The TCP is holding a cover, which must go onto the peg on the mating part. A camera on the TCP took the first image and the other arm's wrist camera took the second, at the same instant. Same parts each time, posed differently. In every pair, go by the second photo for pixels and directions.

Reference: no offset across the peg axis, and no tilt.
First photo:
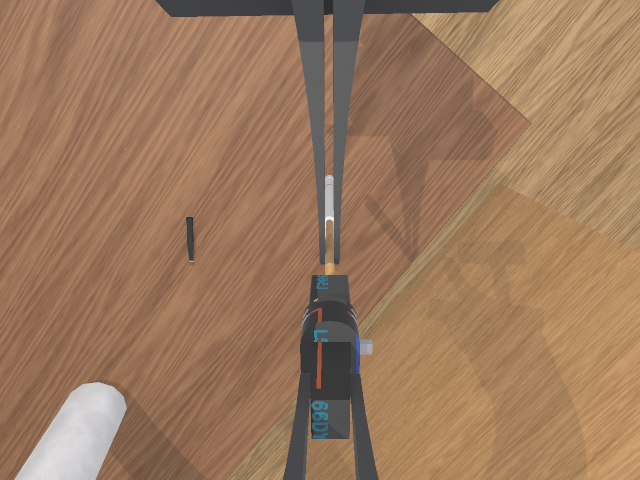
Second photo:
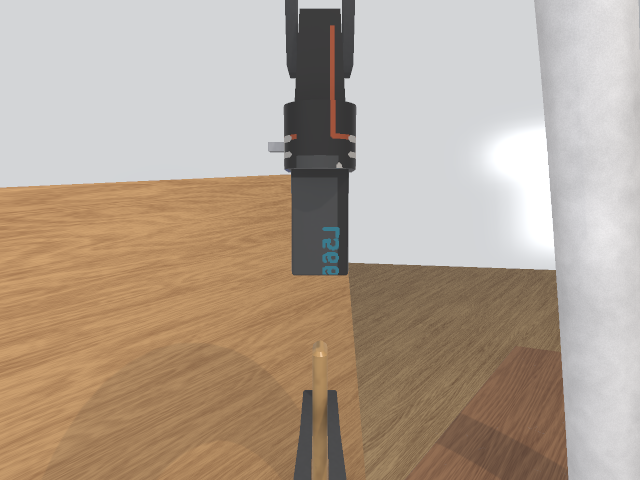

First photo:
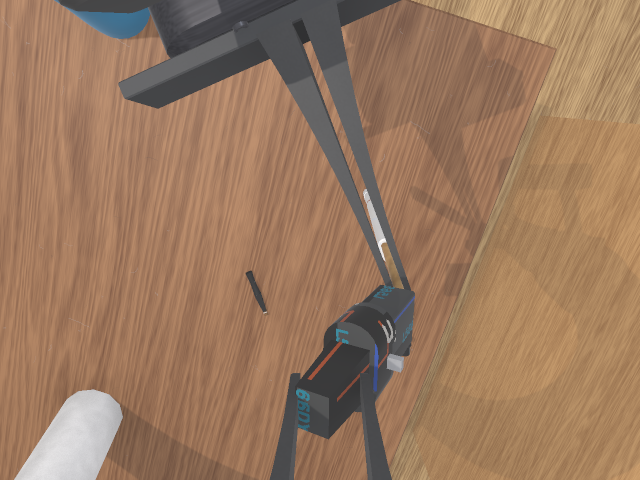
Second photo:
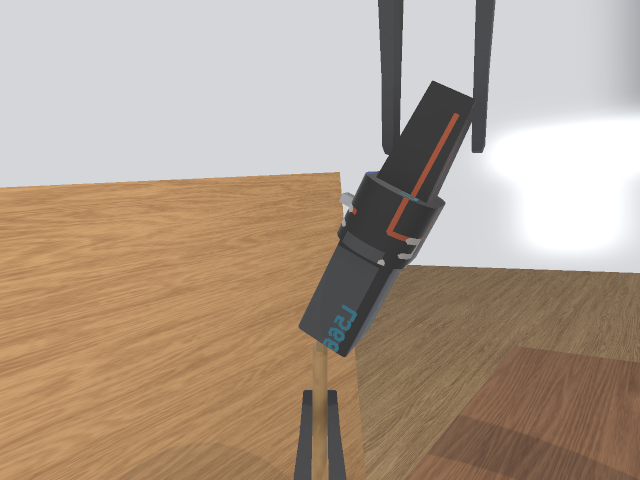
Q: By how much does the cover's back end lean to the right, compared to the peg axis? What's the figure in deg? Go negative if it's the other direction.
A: 24
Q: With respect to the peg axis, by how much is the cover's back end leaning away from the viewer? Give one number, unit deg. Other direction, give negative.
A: -14
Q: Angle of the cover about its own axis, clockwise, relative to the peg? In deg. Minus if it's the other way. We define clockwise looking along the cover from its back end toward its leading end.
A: 21
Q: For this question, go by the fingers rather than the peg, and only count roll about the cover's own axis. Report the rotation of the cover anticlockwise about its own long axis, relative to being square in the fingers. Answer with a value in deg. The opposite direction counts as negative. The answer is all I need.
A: -1
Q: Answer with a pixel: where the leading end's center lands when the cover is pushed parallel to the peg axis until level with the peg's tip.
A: (335, 351)
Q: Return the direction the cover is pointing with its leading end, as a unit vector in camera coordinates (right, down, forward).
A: [-0.40, 0.86, 0.31]
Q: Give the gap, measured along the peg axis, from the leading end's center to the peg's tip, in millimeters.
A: 5

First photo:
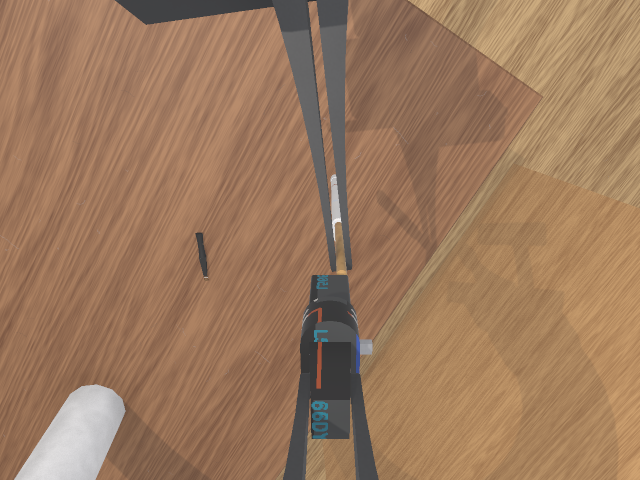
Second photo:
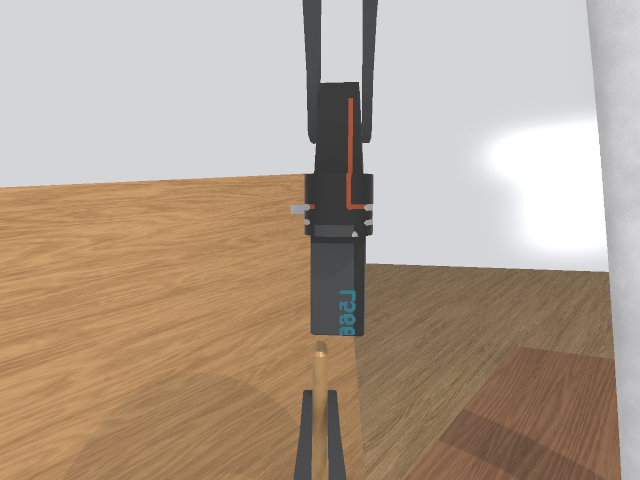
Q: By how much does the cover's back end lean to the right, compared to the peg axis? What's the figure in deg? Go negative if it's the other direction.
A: 0
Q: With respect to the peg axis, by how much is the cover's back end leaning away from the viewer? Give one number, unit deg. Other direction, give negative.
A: 0
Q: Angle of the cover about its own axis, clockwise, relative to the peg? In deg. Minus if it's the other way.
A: 6
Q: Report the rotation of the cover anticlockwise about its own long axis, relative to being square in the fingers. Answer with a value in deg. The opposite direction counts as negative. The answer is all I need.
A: 0
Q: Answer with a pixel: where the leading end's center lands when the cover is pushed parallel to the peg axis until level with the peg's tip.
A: (339, 341)
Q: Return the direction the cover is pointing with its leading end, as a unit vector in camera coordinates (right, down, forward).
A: [0.00, 0.99, 0.10]
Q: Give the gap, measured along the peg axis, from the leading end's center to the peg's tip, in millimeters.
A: 4

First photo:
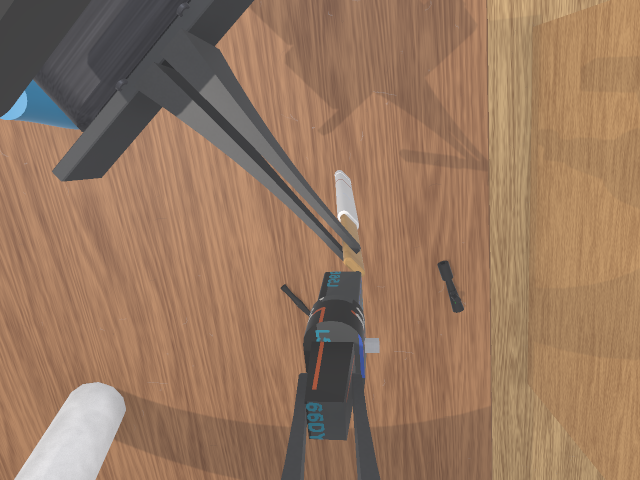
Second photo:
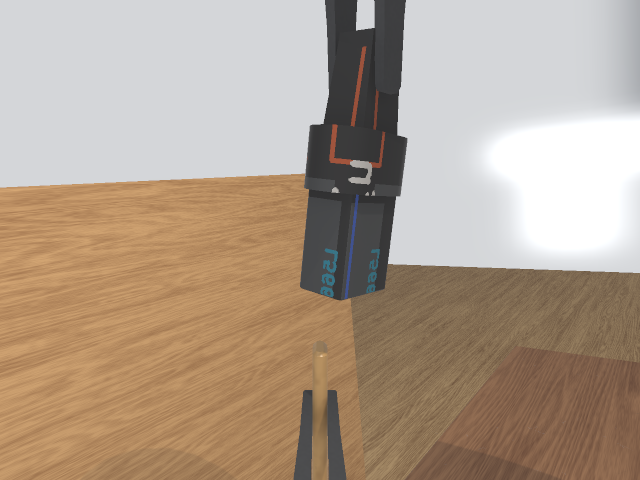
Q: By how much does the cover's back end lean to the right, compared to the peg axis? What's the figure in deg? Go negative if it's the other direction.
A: 6
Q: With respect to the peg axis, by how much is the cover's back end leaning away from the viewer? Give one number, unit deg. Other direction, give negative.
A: -3
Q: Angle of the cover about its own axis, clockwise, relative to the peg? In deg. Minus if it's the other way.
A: 40
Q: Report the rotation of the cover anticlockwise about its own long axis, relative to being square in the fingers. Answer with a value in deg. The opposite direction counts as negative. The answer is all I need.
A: 4
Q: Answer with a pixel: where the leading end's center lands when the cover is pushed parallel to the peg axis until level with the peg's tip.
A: (343, 346)
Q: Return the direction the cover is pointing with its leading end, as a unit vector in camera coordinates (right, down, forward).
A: [-0.10, 0.98, 0.15]
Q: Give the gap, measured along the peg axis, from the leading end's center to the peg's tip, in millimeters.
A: 13
